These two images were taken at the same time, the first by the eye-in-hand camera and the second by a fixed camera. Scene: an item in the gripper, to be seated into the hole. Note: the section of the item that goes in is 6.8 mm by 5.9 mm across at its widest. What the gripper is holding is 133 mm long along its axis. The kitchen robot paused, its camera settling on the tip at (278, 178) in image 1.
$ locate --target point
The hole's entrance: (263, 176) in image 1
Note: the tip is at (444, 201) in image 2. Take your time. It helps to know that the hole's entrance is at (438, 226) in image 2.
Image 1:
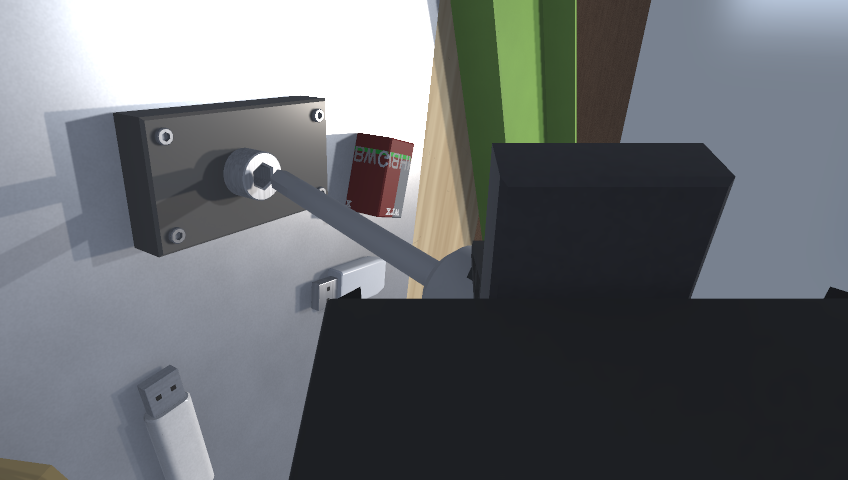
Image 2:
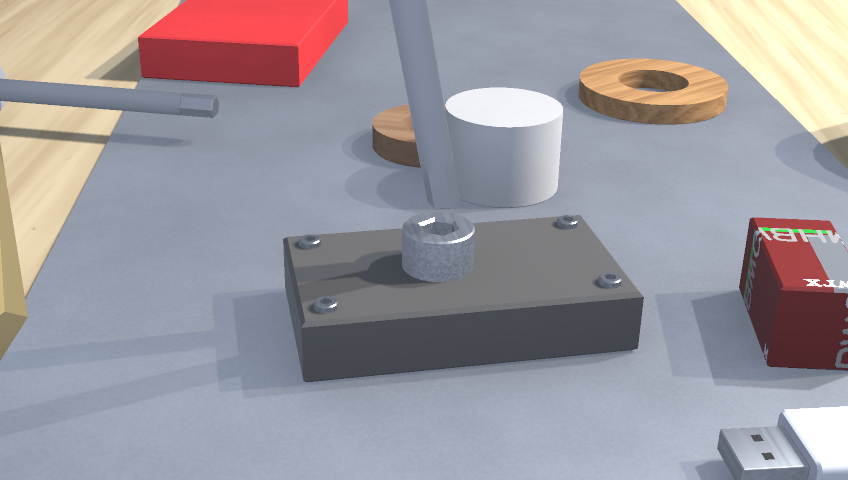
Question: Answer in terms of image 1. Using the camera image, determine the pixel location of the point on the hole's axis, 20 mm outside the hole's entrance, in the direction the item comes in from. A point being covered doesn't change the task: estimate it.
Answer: (310, 187)
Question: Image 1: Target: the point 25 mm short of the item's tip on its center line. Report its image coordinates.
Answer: (326, 208)
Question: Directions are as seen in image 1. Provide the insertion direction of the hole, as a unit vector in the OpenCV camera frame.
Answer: [-0.83, -0.22, 0.51]
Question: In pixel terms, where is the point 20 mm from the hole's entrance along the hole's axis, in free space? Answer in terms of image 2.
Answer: (440, 137)
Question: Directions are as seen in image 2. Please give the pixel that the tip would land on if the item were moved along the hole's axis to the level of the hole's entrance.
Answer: (443, 226)
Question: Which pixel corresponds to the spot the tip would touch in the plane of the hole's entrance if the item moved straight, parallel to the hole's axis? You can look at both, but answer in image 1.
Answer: (266, 176)
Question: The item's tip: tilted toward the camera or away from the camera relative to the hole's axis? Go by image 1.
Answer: away
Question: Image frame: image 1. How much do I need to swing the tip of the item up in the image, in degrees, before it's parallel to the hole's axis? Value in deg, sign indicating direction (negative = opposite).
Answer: -12
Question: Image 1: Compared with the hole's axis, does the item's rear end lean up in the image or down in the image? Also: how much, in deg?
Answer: 12° down
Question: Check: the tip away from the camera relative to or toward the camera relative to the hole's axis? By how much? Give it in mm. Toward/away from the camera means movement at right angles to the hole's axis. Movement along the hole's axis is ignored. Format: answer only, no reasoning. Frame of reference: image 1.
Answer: 0.9 mm away
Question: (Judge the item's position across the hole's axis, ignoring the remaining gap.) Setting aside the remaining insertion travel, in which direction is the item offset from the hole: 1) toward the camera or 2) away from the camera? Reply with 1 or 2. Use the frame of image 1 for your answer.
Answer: 2
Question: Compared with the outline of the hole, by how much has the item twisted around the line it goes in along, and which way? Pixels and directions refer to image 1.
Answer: Anticlockwise, 14°.
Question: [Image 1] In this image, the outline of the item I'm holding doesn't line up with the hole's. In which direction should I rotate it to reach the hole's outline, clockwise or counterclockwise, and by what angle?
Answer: Clockwise, 14°.
